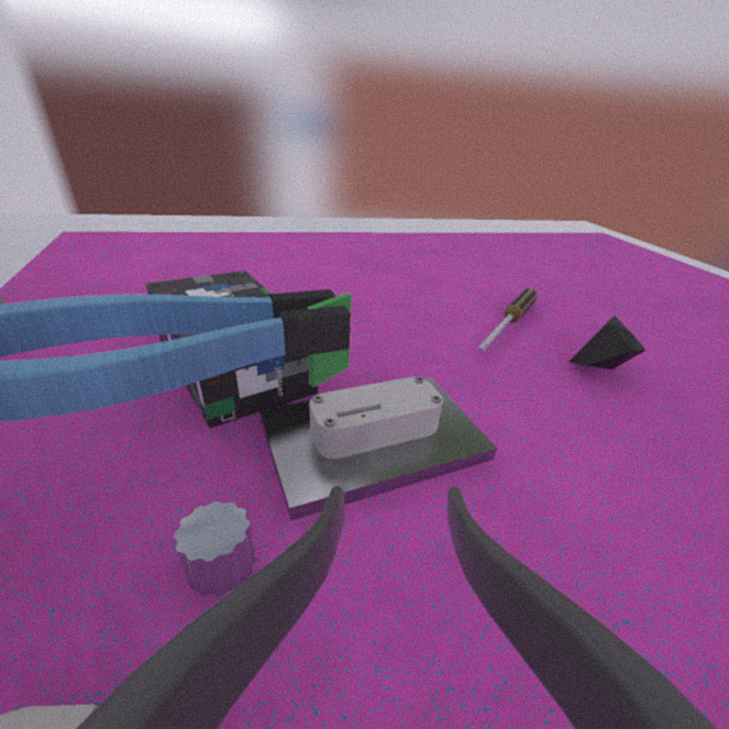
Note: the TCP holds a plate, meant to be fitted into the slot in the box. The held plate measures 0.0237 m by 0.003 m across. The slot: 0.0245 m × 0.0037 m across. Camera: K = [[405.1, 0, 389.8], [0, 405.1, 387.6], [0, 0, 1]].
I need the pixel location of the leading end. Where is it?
[329, 375]

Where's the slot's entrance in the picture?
[359, 410]

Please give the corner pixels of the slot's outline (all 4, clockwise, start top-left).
[335, 412], [379, 403], [382, 407], [338, 417]

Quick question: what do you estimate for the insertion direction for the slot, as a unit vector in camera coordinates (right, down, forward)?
[-0.09, 0.82, 0.57]

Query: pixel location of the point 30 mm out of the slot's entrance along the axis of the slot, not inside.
[362, 360]

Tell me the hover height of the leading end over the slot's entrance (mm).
25

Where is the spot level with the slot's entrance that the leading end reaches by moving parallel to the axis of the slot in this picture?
[329, 416]

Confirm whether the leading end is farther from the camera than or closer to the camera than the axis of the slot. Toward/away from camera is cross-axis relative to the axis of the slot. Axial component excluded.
closer

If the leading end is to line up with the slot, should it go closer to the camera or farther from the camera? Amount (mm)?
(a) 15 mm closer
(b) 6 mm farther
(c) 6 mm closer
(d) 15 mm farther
b

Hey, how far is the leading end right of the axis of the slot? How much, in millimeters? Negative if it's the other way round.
-15

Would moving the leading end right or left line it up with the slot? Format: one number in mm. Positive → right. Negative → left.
15

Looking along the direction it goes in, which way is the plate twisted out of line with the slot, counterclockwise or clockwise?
It's twisted 28.4° counterclockwise out of line.

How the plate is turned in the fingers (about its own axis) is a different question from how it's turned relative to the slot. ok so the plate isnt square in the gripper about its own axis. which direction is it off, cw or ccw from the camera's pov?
ccw

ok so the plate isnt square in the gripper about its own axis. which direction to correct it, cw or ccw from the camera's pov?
cw
